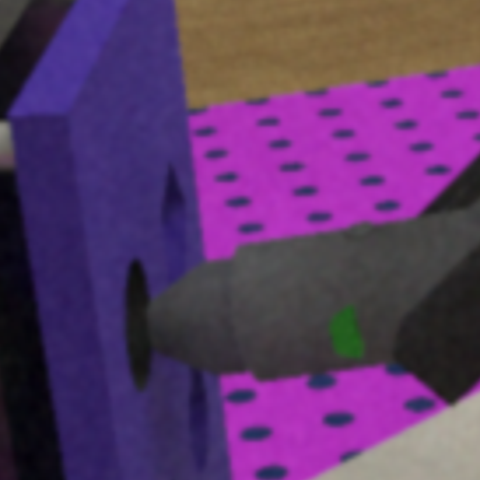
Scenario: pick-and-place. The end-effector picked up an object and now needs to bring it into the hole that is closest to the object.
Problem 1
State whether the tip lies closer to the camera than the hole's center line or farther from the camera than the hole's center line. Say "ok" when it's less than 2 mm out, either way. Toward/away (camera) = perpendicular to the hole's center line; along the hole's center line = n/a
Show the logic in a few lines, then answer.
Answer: Tip at (156, 327), hole at (138, 324)
Gap along the axis ≈ 1.1 mm
Pushed straight in, it lands at (147, 327)
Its miss has a component of 9.0 px farther from the camera
Scale that way ≈ 1.73 px/mm
Offset = 9.0 / 1.73 = 5.2 mm
Answer: farther
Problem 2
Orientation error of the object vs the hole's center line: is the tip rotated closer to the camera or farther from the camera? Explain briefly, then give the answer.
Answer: If it were straight, the object would be seen about 79° from end-on
It's seen about 72° from end-on
Its back end leans 79 - 72 = 7° closer to the camera, so its tip points farther from the camera
Answer: farther
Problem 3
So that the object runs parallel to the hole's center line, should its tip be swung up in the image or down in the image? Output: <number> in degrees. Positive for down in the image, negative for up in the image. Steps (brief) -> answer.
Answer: Tip at (156, 327)
30 mm back along its center line: (399, 291)
If it were straight, that would be at (406, 318)
The difference has a component of 27.1 px up in the image
At about 8.52 px/mm, that's 27.1 / 8.52 = 3.2 mm
Its back end leans asin(3.2 / 30) = 6° that way, so its tip points down in the image
Answer: -6
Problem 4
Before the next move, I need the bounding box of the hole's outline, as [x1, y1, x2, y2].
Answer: [124, 256, 152, 392]
